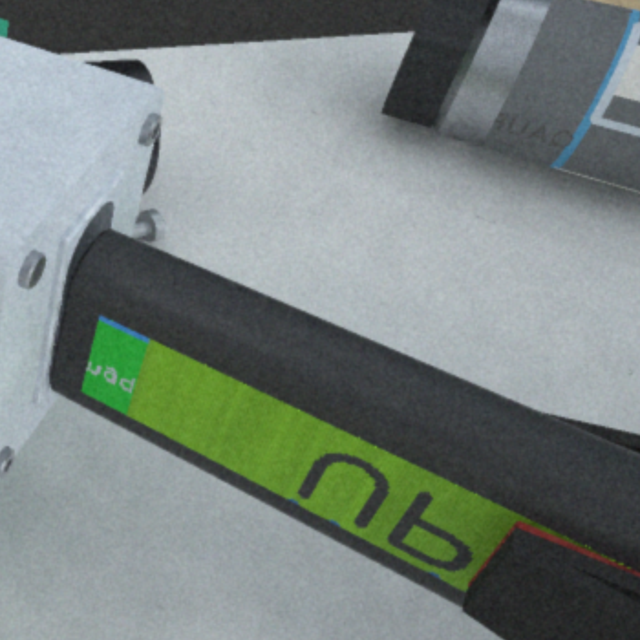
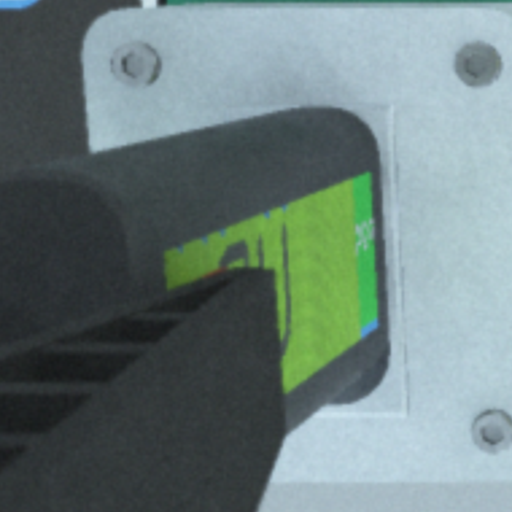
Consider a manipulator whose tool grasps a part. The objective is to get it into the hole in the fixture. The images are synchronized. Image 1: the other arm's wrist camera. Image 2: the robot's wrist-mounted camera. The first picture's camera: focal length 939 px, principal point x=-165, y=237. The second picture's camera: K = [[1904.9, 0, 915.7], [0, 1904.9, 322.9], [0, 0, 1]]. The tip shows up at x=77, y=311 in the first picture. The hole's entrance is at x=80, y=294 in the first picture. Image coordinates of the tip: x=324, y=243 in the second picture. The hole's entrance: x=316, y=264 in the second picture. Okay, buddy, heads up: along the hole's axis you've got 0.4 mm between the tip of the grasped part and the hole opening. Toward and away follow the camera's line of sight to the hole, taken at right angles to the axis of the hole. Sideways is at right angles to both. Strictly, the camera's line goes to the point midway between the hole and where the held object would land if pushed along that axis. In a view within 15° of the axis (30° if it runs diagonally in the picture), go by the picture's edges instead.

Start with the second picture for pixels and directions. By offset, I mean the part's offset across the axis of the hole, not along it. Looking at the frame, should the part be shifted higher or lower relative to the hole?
Lower

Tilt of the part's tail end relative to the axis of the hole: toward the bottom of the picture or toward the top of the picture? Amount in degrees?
0°

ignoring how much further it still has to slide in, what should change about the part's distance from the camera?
make it farther
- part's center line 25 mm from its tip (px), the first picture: x=256, y=397
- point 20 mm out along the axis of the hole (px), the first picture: x=224, y=357
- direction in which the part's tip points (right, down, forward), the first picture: [-0.79, -0.40, 0.47]
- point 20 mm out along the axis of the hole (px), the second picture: x=252, y=299
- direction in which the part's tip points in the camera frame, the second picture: [-0.04, -0.17, 0.98]
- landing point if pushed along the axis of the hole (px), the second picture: x=326, y=242
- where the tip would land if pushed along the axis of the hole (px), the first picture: x=74, y=310

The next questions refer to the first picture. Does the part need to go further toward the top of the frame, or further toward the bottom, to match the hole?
Further toward the top

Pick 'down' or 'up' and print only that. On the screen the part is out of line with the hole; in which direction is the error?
down
